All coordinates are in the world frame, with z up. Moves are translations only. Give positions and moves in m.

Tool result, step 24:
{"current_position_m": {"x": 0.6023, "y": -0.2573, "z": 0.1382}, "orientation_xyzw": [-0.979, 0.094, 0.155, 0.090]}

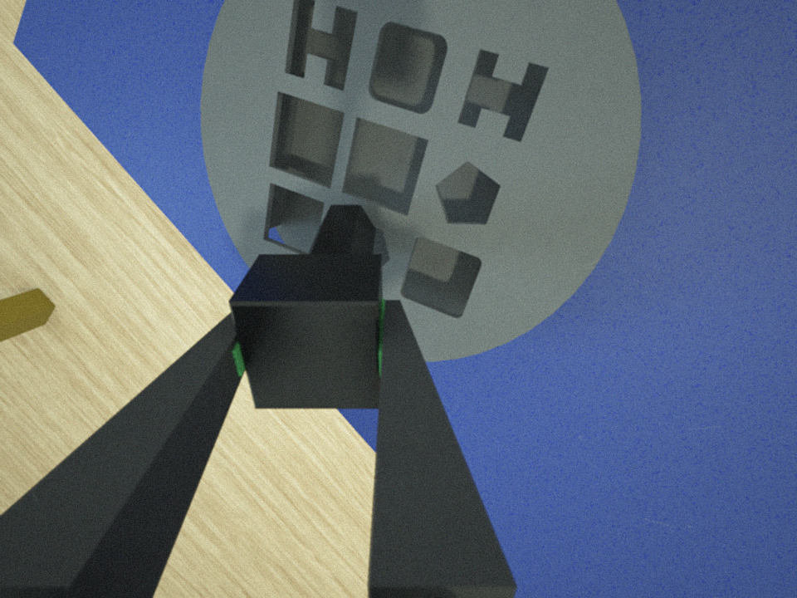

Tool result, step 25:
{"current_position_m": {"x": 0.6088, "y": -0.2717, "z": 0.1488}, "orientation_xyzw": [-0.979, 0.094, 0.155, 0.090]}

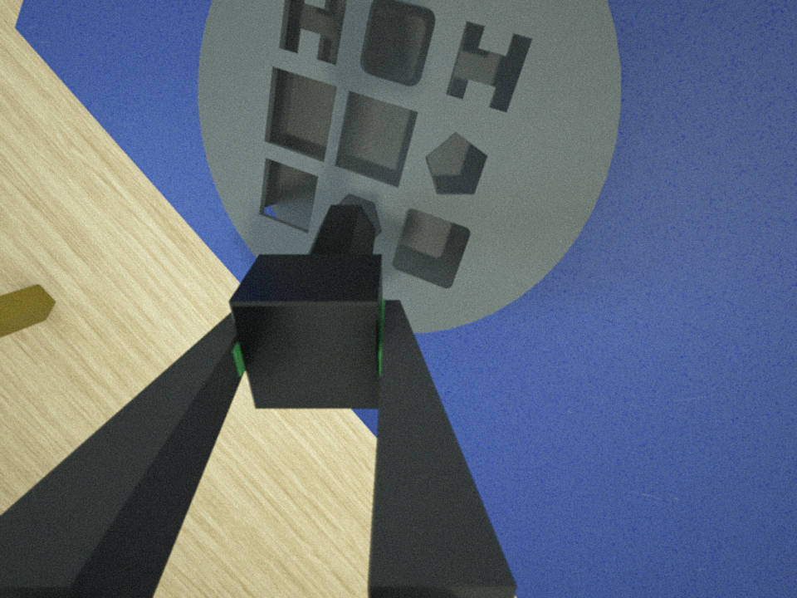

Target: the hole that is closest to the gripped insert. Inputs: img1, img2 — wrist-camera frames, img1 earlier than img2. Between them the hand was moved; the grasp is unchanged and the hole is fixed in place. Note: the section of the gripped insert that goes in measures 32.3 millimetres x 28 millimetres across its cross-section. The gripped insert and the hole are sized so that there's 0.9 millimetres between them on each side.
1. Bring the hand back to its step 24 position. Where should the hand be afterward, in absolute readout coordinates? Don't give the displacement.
{"x": 0.6023, "y": -0.2573, "z": 0.1382}
